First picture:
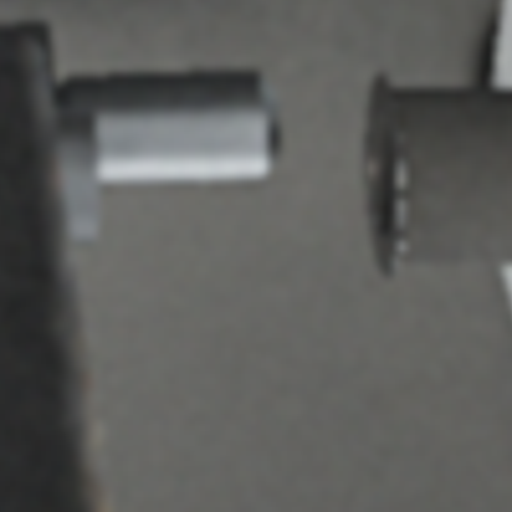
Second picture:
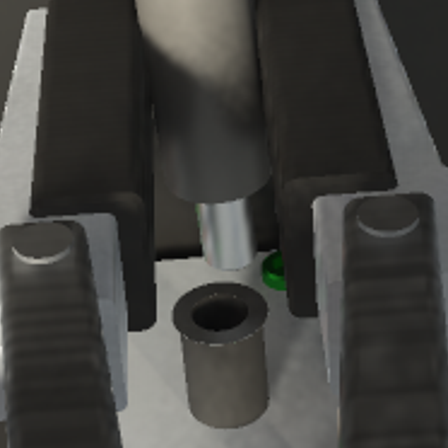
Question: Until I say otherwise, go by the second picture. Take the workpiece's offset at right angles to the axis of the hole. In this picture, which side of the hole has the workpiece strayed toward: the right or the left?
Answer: It has strayed toward the right.
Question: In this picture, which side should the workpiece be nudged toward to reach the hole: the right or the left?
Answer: It should be nudged toward the left.
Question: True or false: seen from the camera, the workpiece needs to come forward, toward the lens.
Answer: True
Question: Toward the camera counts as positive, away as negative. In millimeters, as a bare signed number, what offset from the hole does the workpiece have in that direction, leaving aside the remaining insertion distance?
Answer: -1.9
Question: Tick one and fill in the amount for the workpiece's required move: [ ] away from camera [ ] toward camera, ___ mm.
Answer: Toward camera, 1.9 mm
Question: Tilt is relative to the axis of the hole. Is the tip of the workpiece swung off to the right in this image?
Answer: Yes.
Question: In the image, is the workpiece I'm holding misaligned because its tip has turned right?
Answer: Yes
